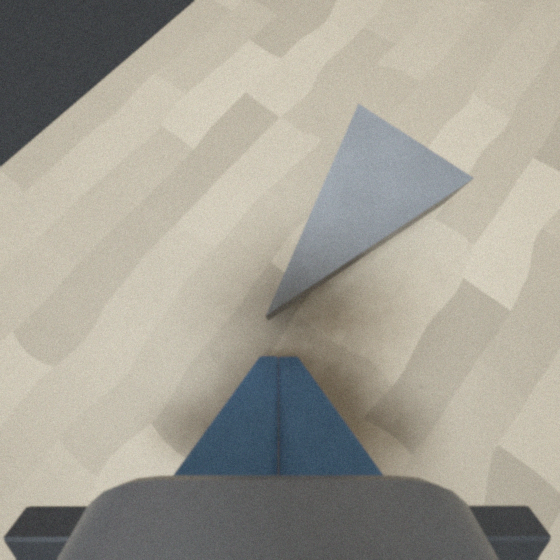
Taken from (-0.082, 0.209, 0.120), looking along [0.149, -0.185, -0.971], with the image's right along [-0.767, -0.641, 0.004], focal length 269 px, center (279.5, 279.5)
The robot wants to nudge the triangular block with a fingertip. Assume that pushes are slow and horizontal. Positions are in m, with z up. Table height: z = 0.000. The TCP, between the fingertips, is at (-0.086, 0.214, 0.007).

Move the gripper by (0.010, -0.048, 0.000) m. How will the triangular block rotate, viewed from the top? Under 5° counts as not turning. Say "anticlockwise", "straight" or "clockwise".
clockwise
